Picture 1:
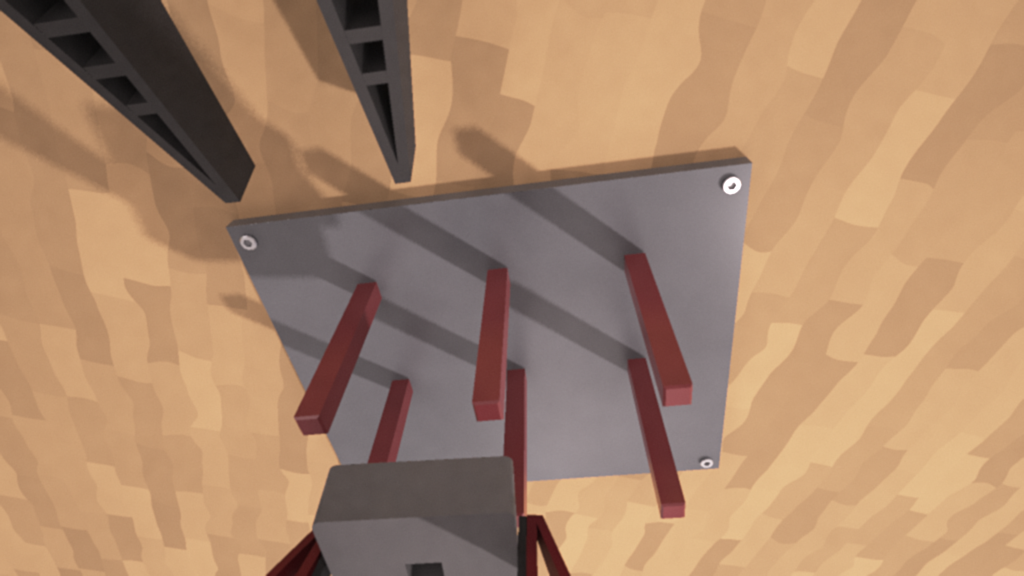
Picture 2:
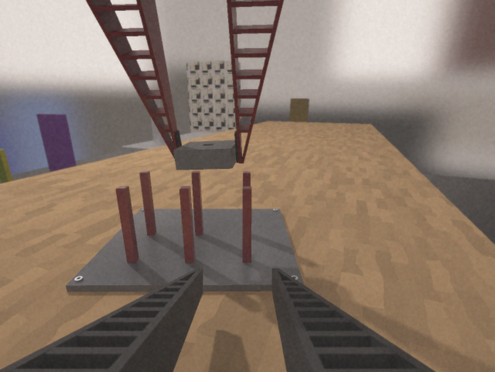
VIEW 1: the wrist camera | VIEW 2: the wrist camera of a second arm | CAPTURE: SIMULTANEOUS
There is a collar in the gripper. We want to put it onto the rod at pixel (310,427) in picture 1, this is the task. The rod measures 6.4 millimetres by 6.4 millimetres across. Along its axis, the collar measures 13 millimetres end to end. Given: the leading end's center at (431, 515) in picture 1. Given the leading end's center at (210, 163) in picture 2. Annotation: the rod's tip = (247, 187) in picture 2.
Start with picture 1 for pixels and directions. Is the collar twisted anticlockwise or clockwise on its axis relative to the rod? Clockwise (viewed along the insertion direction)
clockwise
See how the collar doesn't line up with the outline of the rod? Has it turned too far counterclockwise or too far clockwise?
clockwise
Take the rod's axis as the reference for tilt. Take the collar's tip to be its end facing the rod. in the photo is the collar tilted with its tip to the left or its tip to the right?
left
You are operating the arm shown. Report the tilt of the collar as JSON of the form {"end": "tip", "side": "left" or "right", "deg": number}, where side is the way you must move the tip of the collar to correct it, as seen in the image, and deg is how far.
{"end": "tip", "side": "right", "deg": 2.8}
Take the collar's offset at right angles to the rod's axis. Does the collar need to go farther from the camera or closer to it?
Closer to the camera, by 4.4 mm.
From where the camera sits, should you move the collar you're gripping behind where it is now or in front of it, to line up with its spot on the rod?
In front
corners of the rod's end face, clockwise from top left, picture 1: (295, 420), (317, 418), (324, 433), (303, 435)
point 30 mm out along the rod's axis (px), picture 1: (257, 548)
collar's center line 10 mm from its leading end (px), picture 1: (427, 557)
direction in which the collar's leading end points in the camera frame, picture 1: [-0.03, -0.55, 0.84]
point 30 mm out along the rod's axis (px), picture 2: (247, 143)
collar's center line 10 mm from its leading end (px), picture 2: (208, 149)
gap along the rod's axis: 12.7 mm
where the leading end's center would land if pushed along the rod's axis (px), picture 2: (210, 179)
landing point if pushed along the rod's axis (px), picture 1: (439, 469)
